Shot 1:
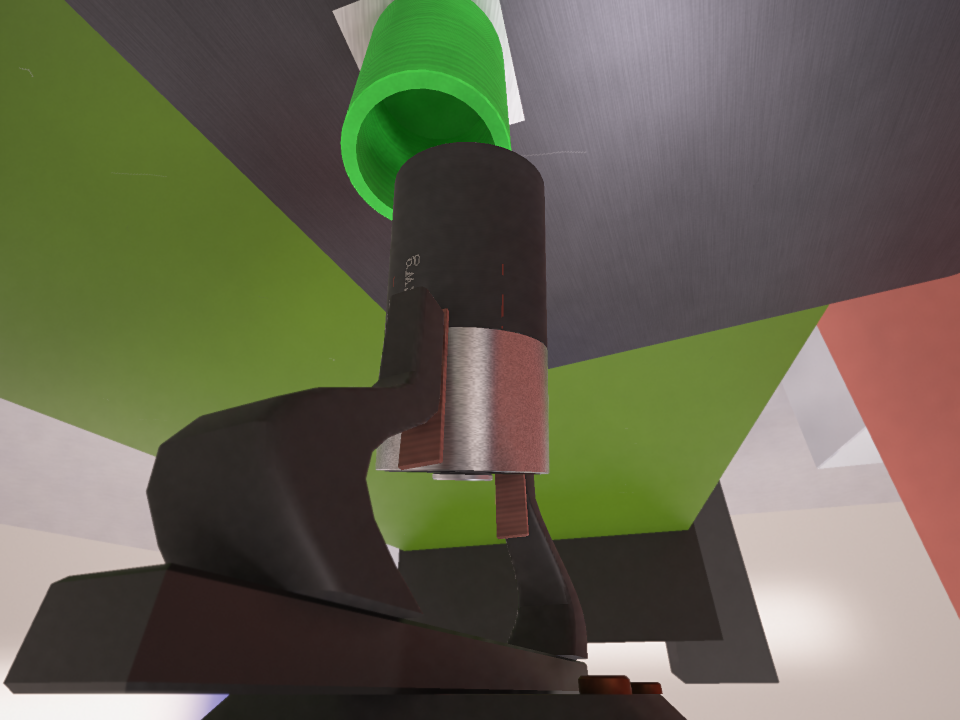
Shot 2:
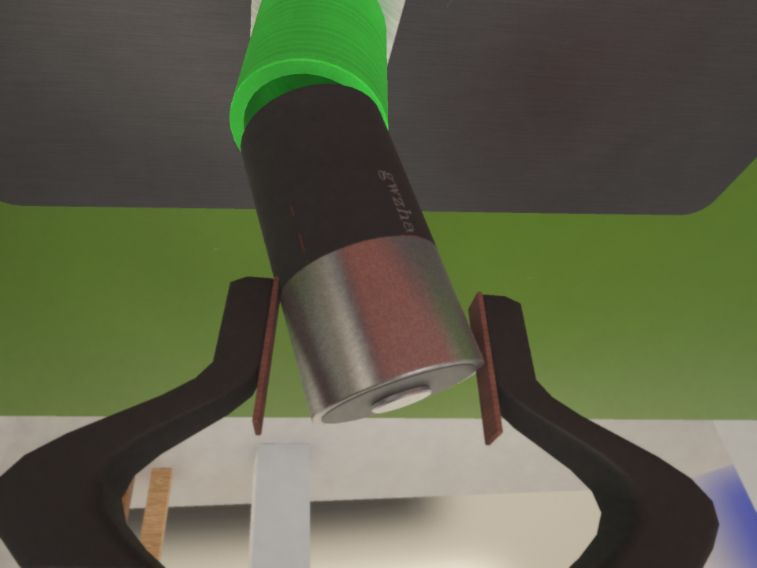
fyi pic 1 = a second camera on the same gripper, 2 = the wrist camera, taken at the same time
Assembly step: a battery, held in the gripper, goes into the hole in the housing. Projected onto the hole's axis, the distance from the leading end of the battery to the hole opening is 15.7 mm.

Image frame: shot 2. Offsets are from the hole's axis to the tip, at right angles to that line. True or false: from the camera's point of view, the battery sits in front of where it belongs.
True

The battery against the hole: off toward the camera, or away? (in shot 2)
toward the camera

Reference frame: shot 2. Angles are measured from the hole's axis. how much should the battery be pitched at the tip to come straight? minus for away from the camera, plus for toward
-8.3°

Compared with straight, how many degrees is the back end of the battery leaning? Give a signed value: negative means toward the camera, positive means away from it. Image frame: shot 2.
+8.3°

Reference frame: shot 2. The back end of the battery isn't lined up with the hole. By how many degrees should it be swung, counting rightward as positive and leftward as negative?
-20.3°

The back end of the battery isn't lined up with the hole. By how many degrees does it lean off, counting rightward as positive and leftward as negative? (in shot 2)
+20.3°

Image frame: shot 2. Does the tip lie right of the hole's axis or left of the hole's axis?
Right

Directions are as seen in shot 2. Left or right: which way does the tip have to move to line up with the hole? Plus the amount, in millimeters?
Left, 1.0 mm

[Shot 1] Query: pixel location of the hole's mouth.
(427, 162)

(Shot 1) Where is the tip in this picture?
(469, 192)

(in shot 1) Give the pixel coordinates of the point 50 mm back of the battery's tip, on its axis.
(464, 416)

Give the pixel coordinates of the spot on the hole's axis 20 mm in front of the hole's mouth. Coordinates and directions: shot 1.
(421, 213)

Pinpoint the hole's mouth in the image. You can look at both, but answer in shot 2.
(310, 134)

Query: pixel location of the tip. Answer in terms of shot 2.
(313, 140)

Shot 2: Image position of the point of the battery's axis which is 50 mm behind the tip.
(381, 340)

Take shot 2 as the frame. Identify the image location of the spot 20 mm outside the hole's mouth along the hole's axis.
(303, 186)

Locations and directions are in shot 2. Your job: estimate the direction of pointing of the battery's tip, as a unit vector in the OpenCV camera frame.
[-0.31, -0.88, 0.37]

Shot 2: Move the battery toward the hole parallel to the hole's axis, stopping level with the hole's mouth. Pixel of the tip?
(318, 99)

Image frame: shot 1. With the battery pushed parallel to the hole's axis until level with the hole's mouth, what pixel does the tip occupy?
(470, 152)
